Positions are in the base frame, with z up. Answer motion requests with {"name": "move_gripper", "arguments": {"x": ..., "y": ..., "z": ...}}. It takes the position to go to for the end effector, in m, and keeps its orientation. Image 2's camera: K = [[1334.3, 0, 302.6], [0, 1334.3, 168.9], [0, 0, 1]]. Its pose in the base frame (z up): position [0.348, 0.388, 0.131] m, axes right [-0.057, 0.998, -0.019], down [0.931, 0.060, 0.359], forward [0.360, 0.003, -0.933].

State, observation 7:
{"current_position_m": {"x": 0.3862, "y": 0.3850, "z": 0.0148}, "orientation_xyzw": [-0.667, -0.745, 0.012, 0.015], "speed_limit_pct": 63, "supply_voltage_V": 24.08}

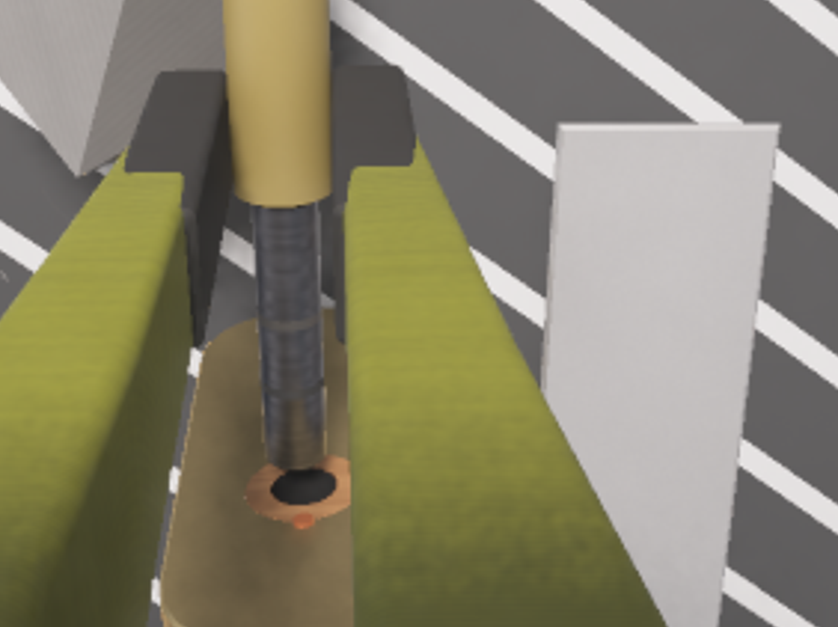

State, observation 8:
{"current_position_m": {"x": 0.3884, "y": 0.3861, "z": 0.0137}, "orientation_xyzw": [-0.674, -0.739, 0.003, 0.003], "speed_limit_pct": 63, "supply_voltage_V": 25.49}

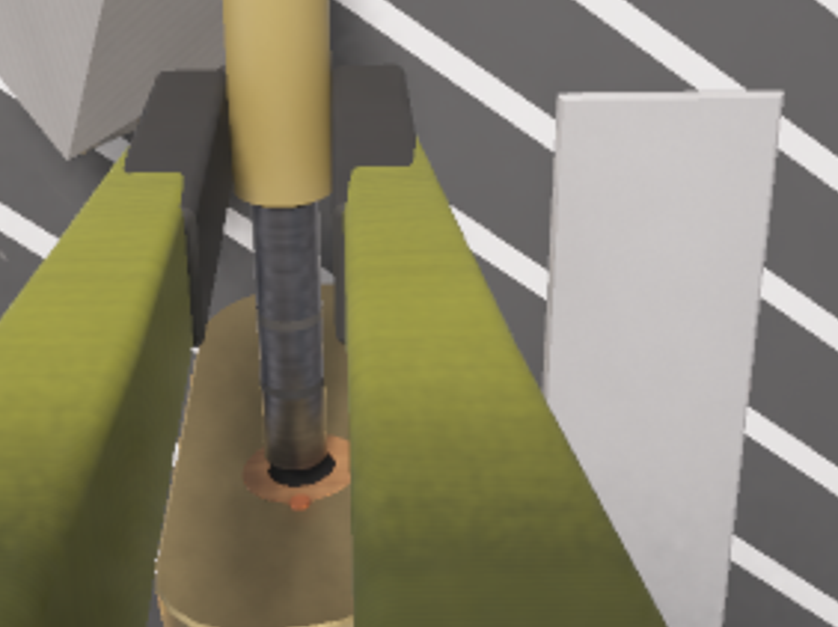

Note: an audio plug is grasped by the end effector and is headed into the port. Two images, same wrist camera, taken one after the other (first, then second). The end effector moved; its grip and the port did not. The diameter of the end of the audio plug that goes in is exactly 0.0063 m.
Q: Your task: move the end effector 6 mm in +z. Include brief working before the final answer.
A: Now at {"x": 0.3884, "y": 0.3861, "z": 0.0137}
Move by {"x": 0.0000, "y": 0.0000, "z": 0.0060}
x: 0.3884 + 0.0000 = 0.3884
y: 0.3861 + 0.0000 = 0.3861
z: 0.0137 + 0.0060 = 0.0197
=> {"name": "move_gripper", "arguments": {"x": 0.3884, "y": 0.3861, "z": 0.0197}}

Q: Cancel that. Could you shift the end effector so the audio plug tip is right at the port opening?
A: {"name": "move_gripper", "arguments": {"x": 0.3887, "y": 0.3867, "z": 0.0146}}

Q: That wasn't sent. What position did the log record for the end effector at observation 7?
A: {"x": 0.3862, "y": 0.3850, "z": 0.0148}
